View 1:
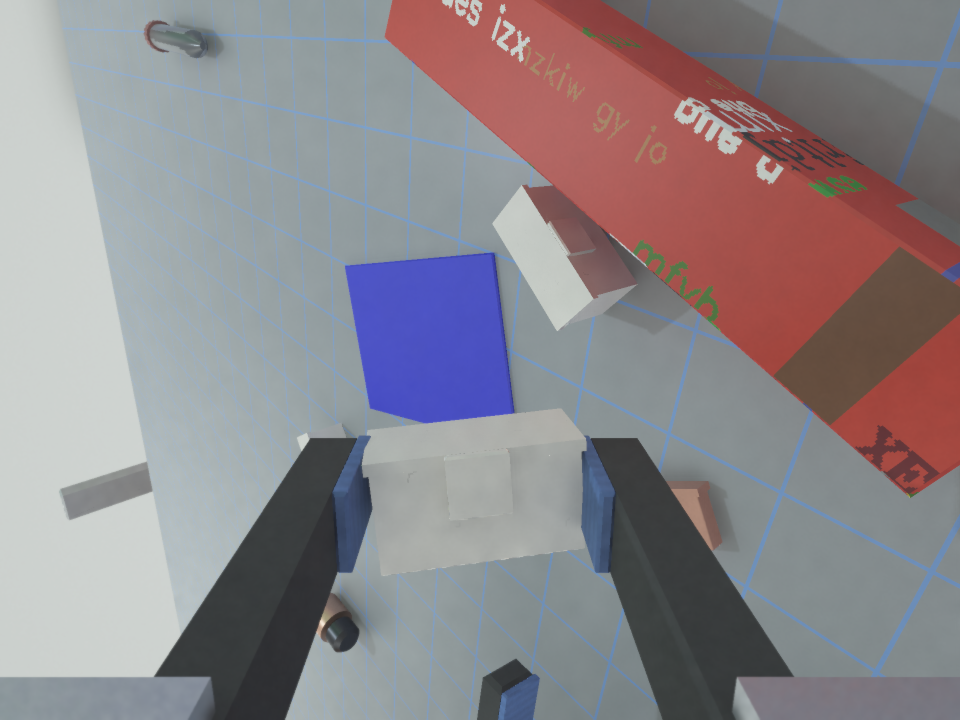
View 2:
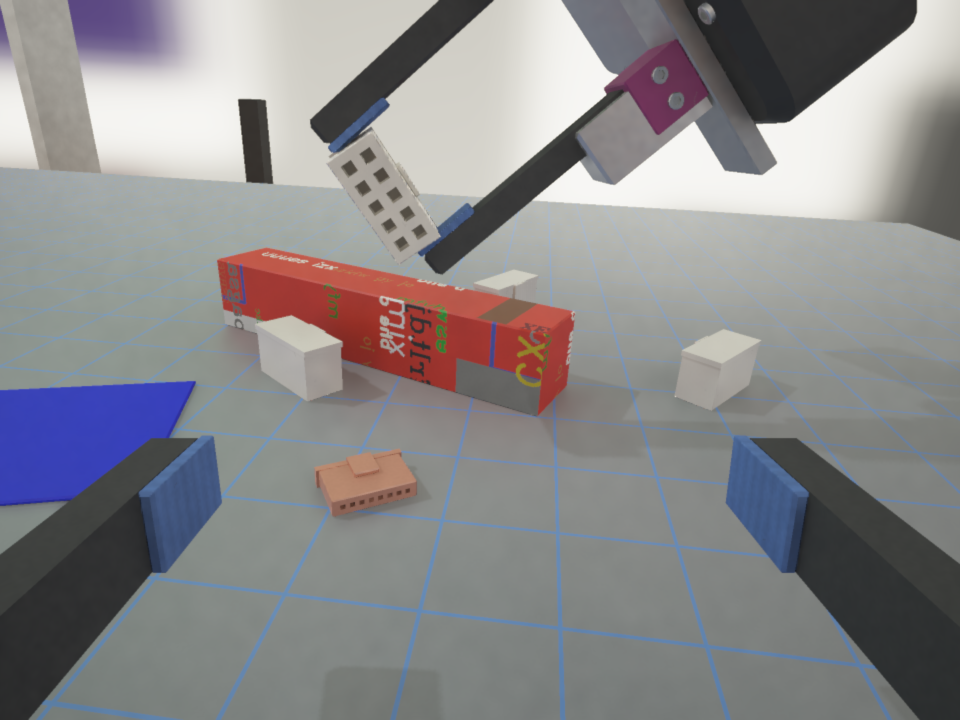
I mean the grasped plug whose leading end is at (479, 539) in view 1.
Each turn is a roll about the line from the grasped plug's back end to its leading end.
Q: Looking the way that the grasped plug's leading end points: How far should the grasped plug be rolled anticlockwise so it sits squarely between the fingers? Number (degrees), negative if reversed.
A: -6.7
